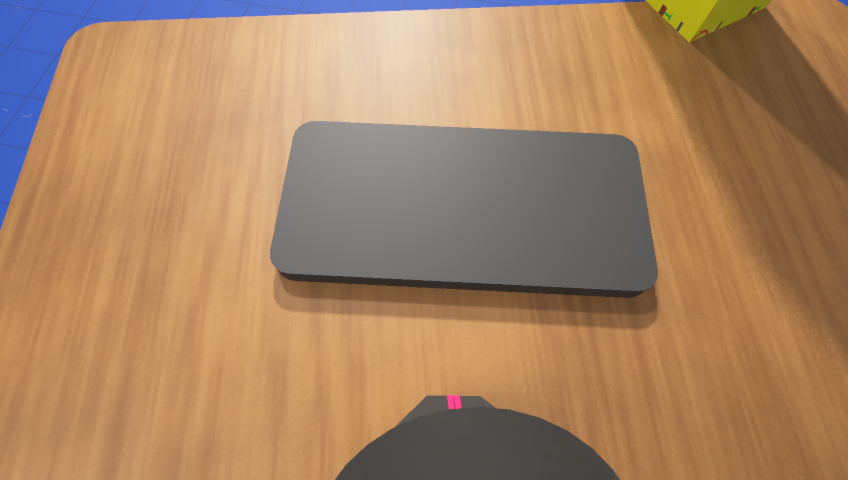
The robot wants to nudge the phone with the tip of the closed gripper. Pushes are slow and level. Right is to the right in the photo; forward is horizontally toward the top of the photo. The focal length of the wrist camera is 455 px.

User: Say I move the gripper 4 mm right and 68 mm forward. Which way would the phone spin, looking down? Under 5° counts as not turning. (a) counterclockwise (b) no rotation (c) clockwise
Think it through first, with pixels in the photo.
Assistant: The push goes from [453, 407] to [459, 217].
In the photo, it goes mostly up.
The center of mass is at [462, 204].
The push's line passes through the center of mass.
Pushing up, through the center of mass, slides it with almost no turn.
Answer: b

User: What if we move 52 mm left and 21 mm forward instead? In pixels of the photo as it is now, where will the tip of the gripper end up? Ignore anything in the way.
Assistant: [297, 342]
